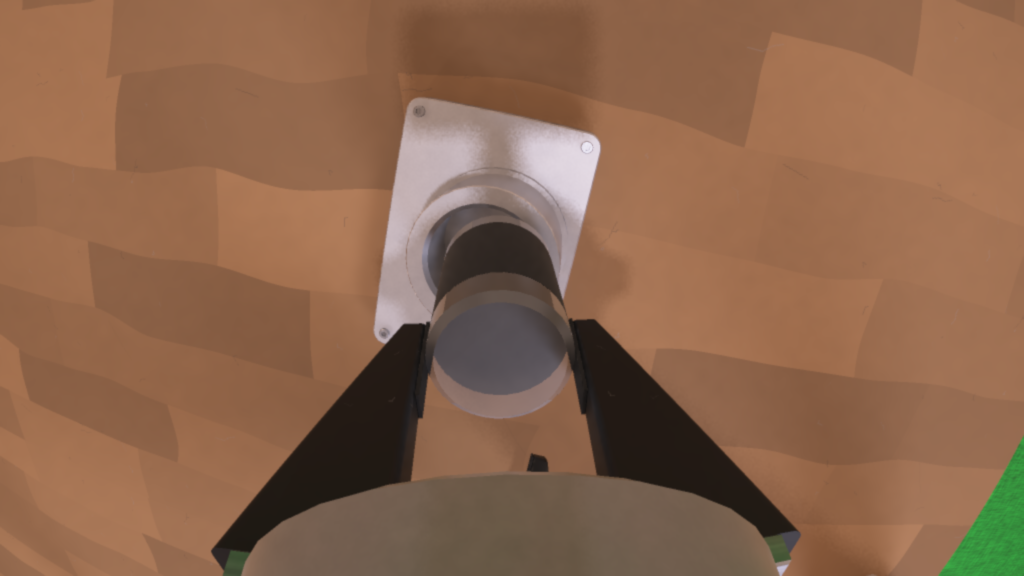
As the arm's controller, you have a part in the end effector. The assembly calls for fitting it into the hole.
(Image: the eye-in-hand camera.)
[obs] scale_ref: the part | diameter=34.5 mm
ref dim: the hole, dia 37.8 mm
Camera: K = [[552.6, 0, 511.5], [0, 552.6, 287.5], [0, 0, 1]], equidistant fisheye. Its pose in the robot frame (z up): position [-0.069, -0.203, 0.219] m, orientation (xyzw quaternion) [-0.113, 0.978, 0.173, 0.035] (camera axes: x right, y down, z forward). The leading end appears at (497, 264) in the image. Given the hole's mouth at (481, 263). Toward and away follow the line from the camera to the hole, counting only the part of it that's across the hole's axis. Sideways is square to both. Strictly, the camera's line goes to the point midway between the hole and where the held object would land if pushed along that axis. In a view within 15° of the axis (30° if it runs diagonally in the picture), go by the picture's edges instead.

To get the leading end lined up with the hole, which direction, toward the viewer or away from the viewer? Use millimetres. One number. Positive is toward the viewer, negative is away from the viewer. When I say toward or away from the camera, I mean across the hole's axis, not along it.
-4
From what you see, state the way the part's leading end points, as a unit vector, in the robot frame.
[0.16, -0.05, -0.99]
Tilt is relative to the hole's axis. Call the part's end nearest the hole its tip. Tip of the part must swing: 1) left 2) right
2
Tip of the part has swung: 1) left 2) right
1
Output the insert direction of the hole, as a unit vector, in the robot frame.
[0.00, 0.00, -1.00]
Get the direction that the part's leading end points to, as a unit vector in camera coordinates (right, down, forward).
[-0.03, -0.41, 0.91]
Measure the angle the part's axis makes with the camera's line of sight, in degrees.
22°
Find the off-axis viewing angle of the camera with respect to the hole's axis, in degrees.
19°
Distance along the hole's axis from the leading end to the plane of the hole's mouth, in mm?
4 mm
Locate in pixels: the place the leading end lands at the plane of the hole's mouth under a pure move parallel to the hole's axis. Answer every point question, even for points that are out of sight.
(498, 261)
